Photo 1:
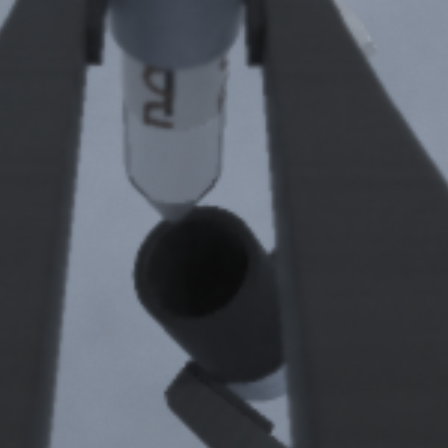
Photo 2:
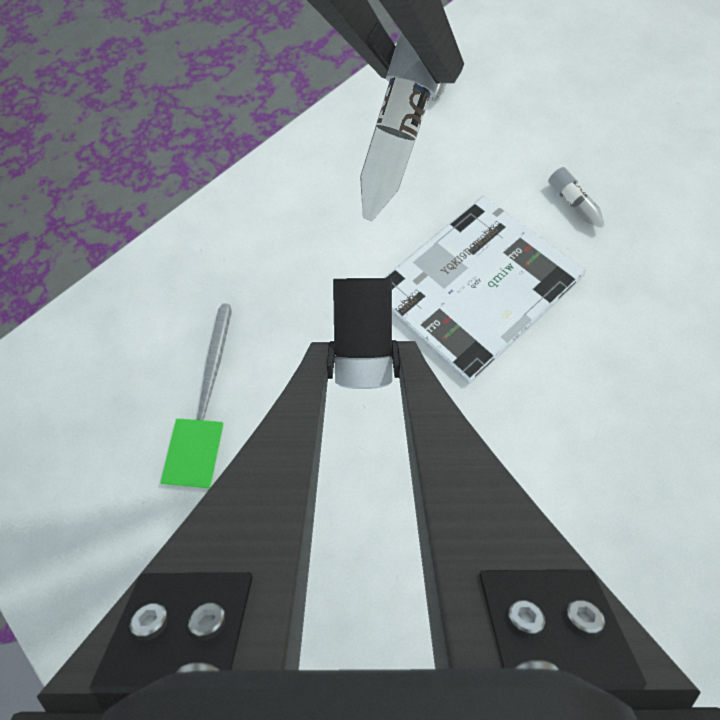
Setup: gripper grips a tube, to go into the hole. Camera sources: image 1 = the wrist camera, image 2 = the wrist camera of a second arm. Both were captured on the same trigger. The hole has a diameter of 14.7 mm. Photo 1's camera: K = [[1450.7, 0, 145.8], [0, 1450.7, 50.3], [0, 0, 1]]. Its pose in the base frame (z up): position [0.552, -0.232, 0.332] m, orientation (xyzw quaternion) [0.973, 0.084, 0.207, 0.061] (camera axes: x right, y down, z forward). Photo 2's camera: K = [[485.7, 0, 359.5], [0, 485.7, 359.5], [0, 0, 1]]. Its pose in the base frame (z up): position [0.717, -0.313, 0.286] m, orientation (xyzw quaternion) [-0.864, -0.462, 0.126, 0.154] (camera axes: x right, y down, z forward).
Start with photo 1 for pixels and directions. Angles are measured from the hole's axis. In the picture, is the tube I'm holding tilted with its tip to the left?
Yes
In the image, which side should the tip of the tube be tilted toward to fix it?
Right
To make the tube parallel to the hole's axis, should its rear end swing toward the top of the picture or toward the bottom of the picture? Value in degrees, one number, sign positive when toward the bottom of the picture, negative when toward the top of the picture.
9
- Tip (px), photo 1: [173, 212]
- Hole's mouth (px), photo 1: [195, 266]
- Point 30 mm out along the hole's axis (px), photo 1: [118, 173]
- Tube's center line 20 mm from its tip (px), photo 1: [174, 116]
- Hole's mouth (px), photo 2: [362, 278]
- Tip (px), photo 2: [367, 219]
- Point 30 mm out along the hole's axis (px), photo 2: [361, 177]
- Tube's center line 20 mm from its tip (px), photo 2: [389, 151]
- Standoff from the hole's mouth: 17.3 mm
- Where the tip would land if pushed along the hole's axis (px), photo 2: [368, 278]
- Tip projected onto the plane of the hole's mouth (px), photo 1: [213, 263]
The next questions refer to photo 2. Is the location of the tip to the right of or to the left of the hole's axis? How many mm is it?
1.8 mm right
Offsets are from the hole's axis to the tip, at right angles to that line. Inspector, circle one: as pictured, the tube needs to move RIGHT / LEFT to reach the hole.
Left
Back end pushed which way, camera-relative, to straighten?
Away from the camera.
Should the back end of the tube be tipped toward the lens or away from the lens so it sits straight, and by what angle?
Away from the lens, 9°
